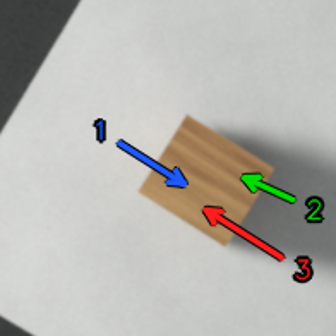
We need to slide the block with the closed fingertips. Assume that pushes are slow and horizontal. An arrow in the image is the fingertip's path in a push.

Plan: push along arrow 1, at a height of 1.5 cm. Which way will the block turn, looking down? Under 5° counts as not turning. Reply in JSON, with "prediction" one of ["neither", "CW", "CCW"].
{"prediction": "CCW"}
